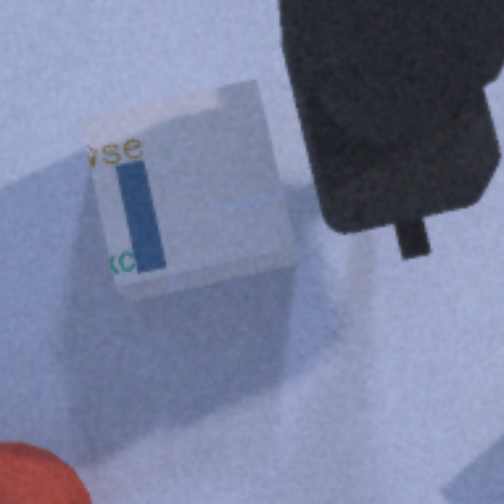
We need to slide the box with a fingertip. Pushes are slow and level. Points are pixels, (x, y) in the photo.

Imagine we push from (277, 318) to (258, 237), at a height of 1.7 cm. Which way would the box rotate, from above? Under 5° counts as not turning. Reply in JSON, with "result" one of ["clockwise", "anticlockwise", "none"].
{"result": "anticlockwise"}
